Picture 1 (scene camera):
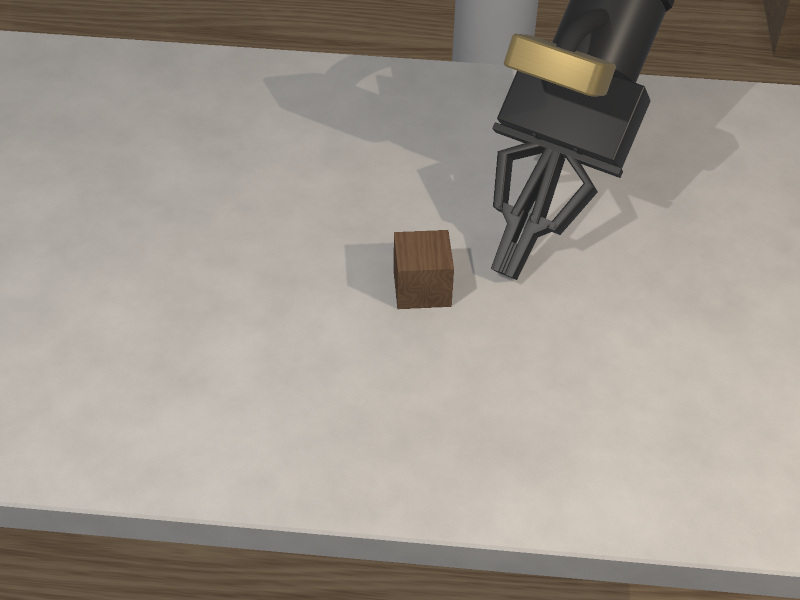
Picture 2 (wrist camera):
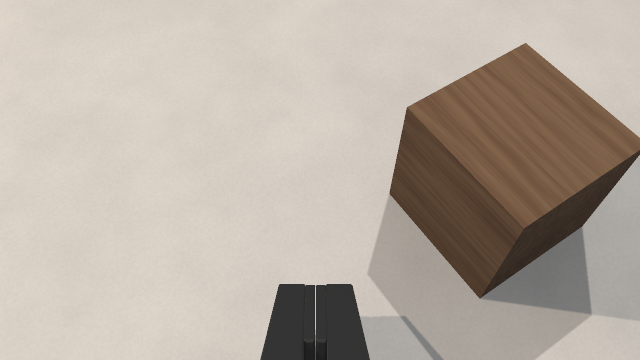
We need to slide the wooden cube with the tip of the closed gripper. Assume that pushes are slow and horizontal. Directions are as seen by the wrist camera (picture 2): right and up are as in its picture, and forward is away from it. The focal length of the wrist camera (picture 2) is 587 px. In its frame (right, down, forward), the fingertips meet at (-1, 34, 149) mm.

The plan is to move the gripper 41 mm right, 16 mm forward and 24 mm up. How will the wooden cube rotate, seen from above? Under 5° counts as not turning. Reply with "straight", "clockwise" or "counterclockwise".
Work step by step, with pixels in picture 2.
The push goes from (315, 312) to (460, 215).
In picture 2, it goes mostly right.
The center of mass is at (502, 172). Projected to the push's height, it's at (492, 193).
The push's line passes through the center of mass.
Pushing right, through the center of mass, slides it with almost no turn.
Answer: straight
